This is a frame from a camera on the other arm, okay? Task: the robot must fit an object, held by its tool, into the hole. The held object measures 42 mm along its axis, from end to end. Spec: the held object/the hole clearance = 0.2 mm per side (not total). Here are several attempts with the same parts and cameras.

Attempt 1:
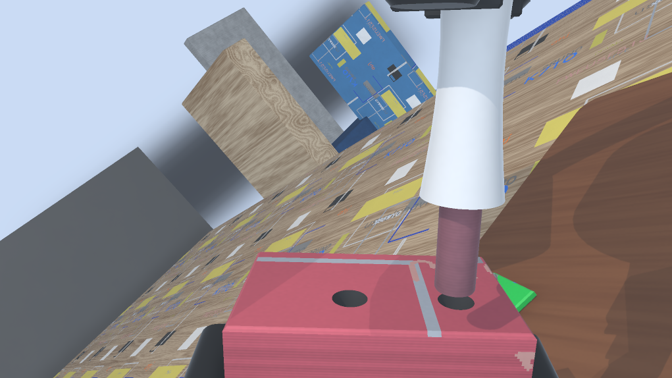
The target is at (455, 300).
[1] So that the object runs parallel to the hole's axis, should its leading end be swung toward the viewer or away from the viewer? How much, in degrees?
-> toward, 0.3°
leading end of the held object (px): (454, 288)

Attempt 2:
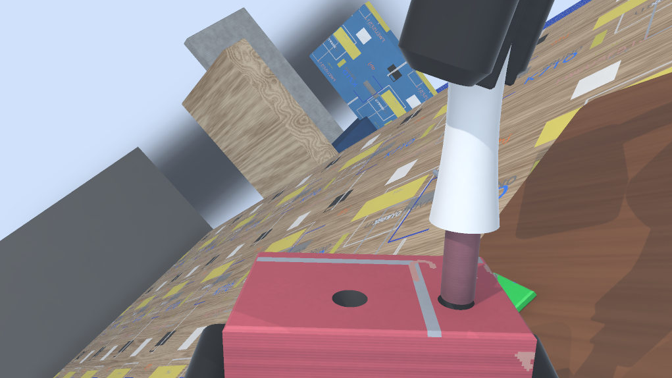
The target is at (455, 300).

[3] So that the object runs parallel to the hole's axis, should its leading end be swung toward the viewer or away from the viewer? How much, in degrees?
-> 0.0°
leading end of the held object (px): (457, 296)

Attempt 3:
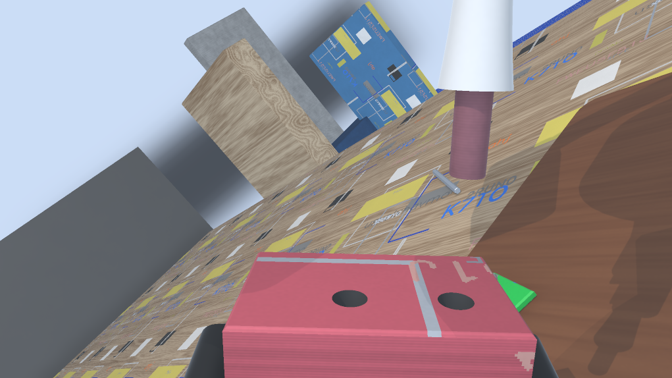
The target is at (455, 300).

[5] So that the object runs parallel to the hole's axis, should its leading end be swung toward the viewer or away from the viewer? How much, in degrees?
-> 0.0°
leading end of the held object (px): (467, 175)

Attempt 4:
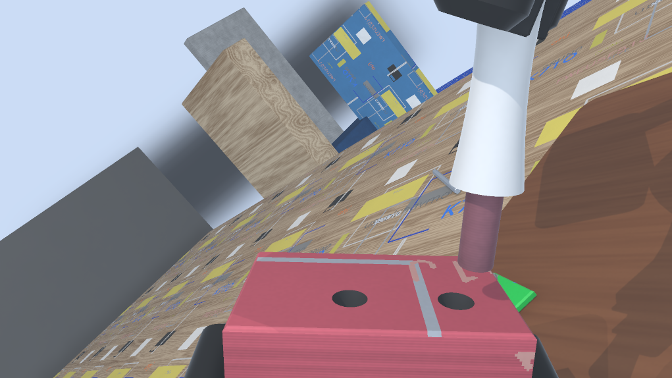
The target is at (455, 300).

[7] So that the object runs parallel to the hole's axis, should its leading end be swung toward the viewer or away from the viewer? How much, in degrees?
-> toward, 1.4°
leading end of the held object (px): (475, 264)

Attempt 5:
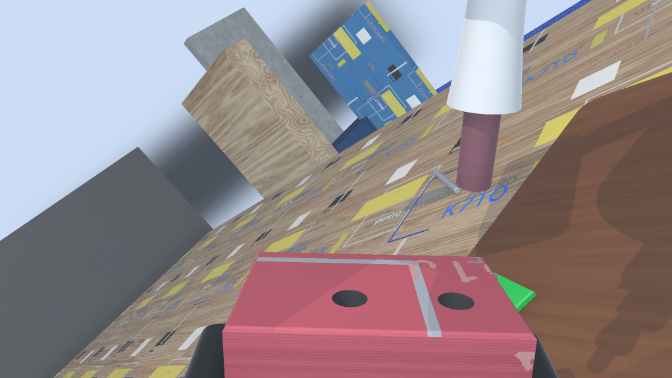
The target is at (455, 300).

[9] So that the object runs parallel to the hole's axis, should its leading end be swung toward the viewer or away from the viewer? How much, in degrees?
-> toward, 8.4°
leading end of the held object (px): (473, 185)

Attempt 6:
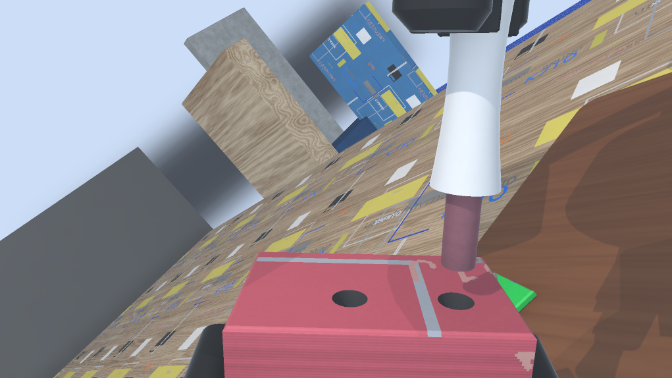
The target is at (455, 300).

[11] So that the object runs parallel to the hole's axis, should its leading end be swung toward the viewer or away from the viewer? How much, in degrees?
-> away, 0.3°
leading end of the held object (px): (457, 264)

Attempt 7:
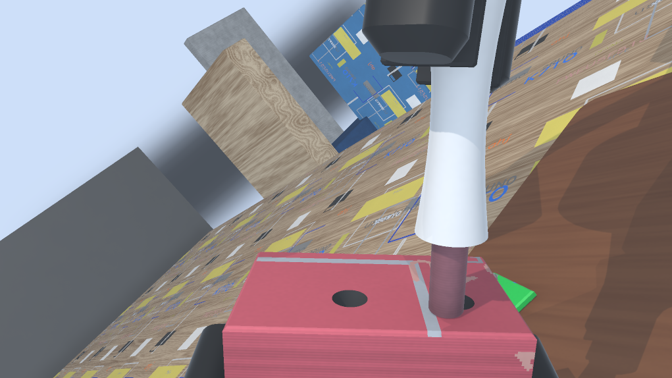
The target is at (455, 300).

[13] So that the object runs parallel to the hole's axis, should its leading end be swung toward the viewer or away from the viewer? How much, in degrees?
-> toward, 2.0°
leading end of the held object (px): (445, 309)

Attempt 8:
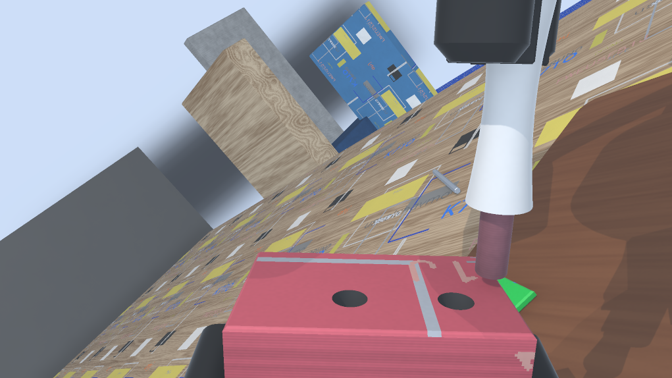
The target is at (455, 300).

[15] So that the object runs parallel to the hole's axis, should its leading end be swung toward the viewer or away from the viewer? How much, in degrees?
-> toward, 3.8°
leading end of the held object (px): (490, 272)
